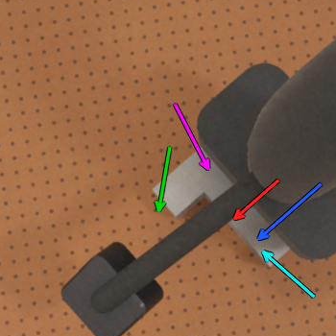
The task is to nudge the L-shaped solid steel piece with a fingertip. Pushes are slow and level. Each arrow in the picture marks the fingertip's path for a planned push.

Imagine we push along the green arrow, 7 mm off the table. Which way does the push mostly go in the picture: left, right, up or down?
down

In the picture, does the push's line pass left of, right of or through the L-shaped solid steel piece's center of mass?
Left of it

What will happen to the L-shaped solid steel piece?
It slides, and turns counterclockwise by about 25° (seen from above).
